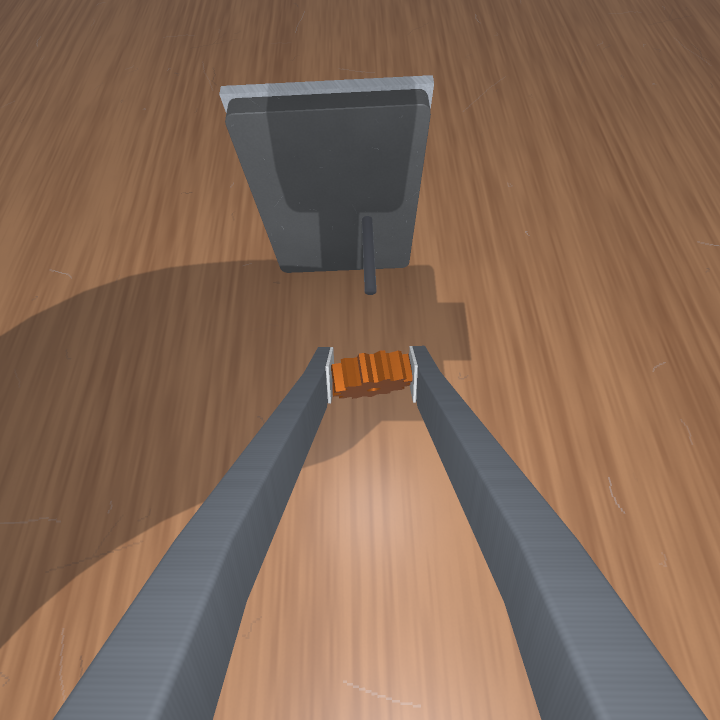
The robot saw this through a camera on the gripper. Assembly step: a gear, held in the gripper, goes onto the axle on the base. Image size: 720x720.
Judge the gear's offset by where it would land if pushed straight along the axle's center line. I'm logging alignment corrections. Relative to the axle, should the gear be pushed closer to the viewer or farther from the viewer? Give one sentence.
It should be pushed farther from the viewer.
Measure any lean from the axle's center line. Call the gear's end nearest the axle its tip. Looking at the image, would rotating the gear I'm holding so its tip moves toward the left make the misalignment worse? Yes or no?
Yes
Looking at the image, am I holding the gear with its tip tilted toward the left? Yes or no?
Yes
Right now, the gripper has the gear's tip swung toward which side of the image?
Left
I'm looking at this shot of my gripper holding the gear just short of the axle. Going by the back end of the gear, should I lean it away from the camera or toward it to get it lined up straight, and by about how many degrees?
Toward the camera, 7°
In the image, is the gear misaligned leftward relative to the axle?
Yes
